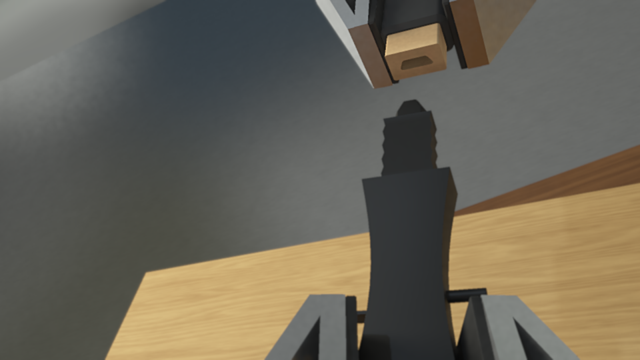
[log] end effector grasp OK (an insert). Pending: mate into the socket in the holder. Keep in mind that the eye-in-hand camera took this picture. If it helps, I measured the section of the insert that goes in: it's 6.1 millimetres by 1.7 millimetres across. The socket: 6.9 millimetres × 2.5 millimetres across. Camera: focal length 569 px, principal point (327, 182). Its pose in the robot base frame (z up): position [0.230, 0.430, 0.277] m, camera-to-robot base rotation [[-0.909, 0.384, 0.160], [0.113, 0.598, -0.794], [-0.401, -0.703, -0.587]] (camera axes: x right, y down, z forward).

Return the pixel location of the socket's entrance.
(415, 62)
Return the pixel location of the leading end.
(410, 101)
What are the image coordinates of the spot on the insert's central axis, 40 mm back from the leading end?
(409, 295)
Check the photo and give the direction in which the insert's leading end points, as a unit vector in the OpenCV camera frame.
[0.09, -0.80, 0.59]
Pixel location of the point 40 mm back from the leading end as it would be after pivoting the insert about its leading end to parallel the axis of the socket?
(397, 289)
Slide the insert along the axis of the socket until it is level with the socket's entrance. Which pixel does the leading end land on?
(413, 54)
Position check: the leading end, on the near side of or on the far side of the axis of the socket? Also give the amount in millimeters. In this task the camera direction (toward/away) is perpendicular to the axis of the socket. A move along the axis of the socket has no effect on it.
Near side, 2 mm
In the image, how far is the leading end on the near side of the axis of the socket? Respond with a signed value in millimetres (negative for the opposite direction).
+2
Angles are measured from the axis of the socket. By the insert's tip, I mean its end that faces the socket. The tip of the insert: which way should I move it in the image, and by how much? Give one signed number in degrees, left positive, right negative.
-3°
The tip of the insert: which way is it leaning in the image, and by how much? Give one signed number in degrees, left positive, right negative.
3°
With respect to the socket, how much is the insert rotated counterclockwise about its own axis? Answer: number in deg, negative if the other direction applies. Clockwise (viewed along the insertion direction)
-3
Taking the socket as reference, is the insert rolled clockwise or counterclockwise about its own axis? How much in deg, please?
Clockwise, 3°
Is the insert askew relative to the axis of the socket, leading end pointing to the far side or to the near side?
Near side
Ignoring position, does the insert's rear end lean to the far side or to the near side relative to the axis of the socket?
Far side
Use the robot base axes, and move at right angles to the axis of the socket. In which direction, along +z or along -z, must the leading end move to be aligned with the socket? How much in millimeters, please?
-z, 2 mm
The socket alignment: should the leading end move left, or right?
Right
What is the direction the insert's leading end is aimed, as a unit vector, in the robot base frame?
[-0.29, -0.94, 0.18]
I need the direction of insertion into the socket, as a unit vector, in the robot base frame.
[-0.32, -0.94, 0.13]
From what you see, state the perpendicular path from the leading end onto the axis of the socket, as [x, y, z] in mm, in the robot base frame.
[0.0, -0.3, -2.0]
